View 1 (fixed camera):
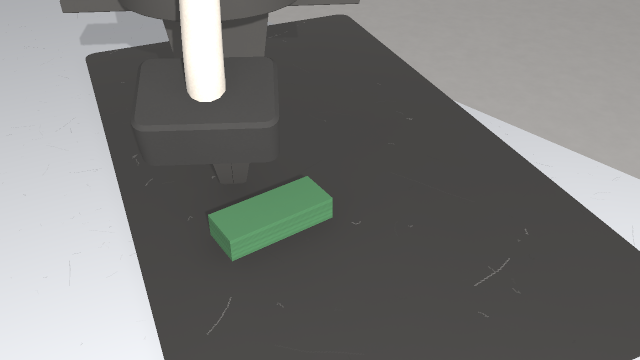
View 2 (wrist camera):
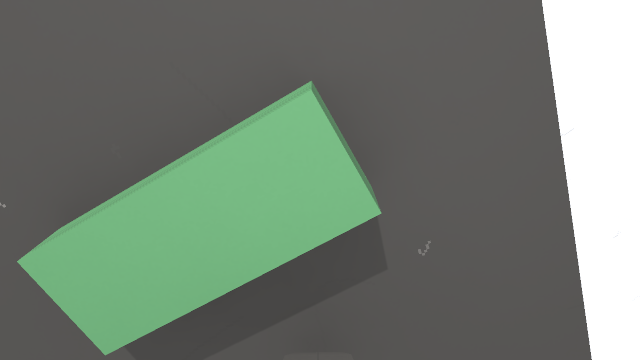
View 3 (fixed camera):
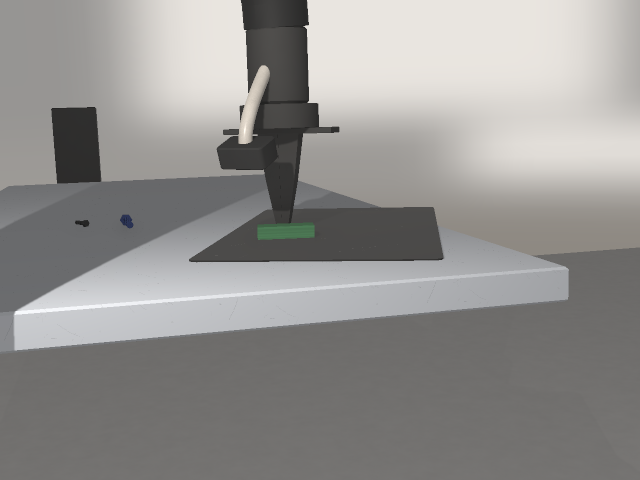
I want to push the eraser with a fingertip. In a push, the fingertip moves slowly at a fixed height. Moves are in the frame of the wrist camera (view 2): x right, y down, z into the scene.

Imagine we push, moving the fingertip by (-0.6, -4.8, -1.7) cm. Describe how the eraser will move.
It slides, and turns counterclockwise by about 40° (seen from above).
